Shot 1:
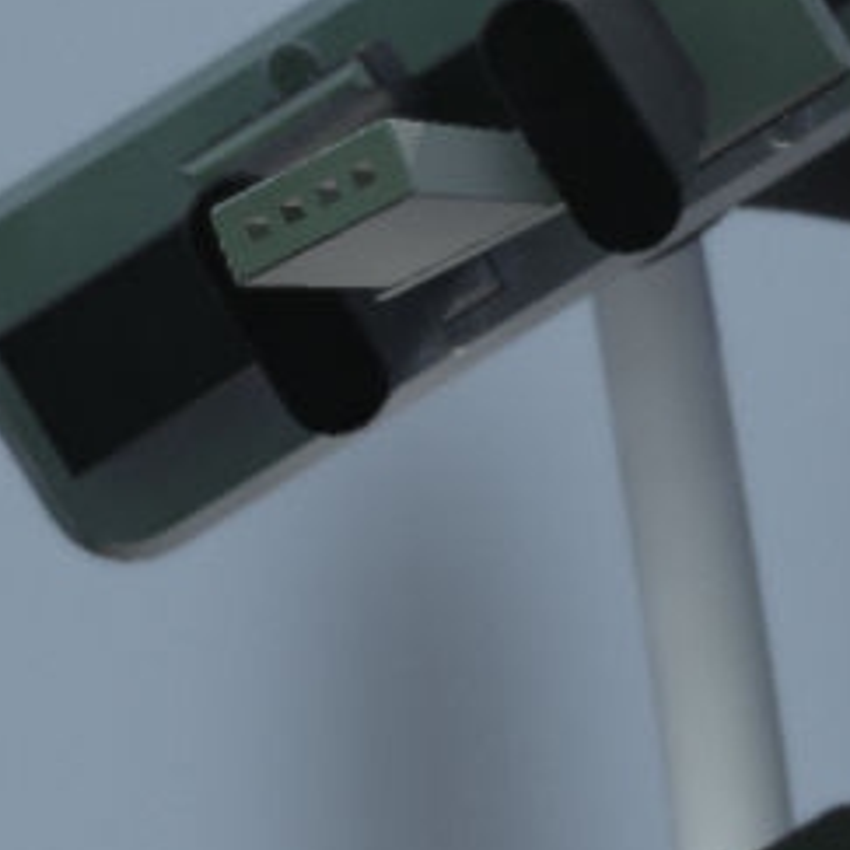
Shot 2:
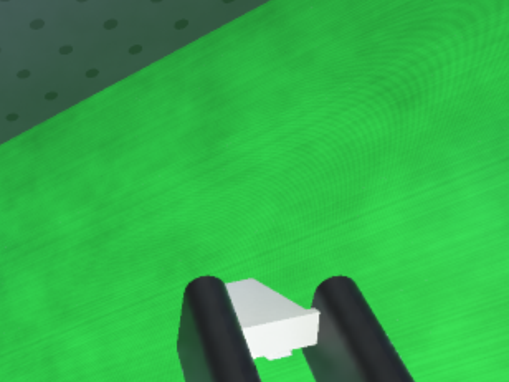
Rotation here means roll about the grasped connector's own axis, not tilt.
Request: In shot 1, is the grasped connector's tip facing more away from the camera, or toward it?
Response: toward

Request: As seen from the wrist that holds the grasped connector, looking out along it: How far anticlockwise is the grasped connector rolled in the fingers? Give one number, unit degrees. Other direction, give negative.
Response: 8

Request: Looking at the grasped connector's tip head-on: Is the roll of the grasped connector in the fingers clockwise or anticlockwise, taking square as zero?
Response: clockwise

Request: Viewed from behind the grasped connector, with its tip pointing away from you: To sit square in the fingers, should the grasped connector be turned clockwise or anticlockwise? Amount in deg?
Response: clockwise, 8°
